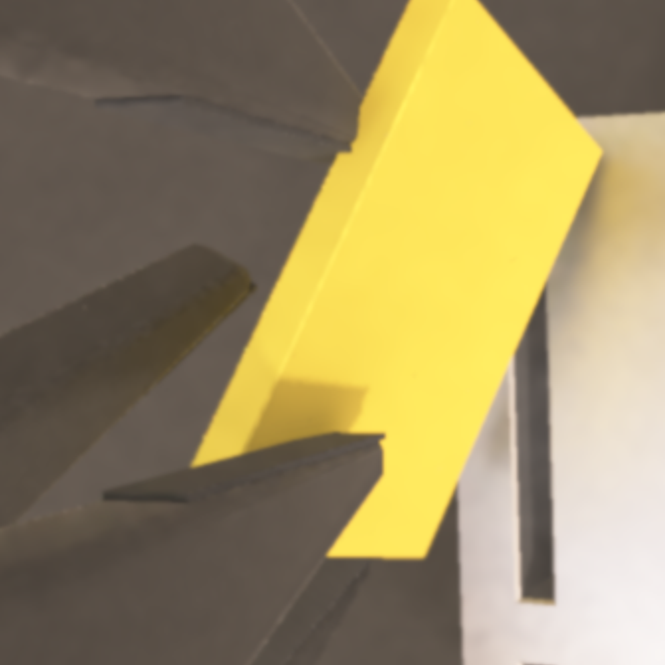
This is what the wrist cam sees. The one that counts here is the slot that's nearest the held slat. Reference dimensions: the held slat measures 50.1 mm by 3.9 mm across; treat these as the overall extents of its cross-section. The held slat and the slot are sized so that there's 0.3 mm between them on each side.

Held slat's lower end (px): (501, 344)
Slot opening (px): (530, 394)
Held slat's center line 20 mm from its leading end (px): (422, 304)
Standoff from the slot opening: 7.6 mm
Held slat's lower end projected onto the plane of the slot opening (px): (529, 338)
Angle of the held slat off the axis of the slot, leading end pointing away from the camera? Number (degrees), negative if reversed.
+7
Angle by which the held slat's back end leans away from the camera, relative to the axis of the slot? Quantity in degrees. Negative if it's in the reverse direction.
-7
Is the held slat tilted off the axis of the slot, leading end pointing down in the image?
Yes
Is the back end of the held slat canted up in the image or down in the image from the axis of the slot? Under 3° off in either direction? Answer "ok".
Up
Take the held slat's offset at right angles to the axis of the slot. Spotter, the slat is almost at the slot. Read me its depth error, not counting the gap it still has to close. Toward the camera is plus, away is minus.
+1.8 mm
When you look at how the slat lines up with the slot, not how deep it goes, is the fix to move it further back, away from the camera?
Yes
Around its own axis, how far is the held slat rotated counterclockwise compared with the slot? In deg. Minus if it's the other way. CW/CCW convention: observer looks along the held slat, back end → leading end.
-20
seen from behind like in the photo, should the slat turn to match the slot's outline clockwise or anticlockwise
anticlockwise
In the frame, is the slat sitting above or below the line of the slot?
Above
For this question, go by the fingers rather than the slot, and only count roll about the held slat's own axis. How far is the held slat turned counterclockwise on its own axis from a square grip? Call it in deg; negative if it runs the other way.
-21
